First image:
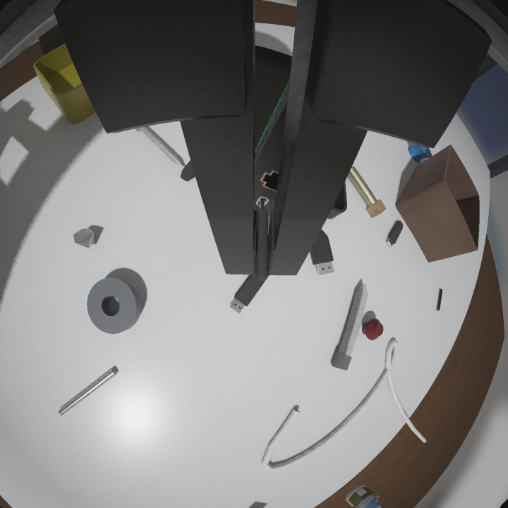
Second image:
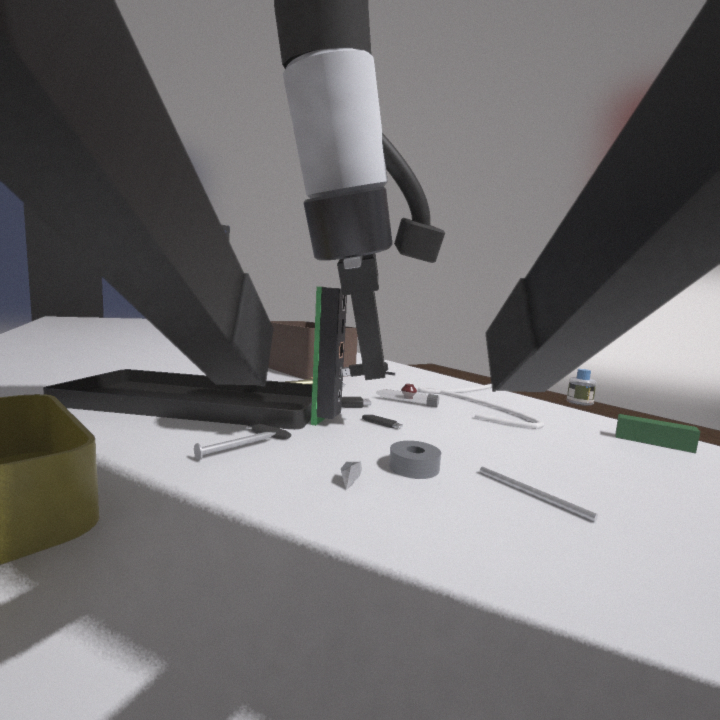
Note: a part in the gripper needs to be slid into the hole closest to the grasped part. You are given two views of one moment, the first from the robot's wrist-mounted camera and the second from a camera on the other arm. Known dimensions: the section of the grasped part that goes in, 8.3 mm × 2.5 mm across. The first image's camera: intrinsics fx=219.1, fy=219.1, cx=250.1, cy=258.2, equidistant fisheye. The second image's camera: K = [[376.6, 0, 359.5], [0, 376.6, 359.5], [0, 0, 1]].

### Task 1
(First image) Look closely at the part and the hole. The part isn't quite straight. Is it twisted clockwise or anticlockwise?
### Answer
anticlockwise
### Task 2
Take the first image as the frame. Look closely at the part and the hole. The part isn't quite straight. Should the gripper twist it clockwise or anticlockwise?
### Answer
clockwise
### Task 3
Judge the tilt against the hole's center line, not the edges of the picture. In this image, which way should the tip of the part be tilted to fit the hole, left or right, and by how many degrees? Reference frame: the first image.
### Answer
Right, 13 degrees
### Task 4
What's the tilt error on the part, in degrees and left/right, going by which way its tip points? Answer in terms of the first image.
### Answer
13° left
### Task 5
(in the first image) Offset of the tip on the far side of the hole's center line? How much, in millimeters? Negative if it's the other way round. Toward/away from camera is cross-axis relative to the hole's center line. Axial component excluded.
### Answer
-1.1
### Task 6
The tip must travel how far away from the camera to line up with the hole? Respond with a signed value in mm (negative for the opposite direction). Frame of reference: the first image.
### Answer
1.1
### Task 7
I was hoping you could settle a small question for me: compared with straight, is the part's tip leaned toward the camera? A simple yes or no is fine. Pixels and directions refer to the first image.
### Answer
No
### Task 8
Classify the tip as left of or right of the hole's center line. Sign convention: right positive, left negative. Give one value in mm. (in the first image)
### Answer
0.2
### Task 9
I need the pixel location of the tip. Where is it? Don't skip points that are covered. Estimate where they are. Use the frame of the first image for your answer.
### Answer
[261, 203]
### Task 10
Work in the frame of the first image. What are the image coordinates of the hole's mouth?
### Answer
[262, 201]
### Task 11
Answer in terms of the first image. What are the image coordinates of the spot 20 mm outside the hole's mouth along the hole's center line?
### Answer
[252, 234]
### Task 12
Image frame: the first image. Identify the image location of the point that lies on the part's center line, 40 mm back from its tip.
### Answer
[261, 276]
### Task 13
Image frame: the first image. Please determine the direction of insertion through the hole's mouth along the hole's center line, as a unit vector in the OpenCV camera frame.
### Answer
[0.27, -0.93, 0.26]
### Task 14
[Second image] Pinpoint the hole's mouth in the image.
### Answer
[340, 373]
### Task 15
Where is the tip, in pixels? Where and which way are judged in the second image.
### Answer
[342, 372]
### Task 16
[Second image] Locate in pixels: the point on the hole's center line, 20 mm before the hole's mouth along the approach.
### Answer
[361, 375]
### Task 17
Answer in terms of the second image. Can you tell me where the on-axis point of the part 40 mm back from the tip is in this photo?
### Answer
[386, 366]
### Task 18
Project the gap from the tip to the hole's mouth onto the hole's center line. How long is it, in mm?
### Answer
1.9 mm
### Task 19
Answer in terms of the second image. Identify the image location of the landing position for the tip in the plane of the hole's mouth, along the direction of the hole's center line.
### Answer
[340, 371]
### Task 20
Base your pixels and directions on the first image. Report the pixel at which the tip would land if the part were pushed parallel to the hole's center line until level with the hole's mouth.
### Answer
[262, 200]
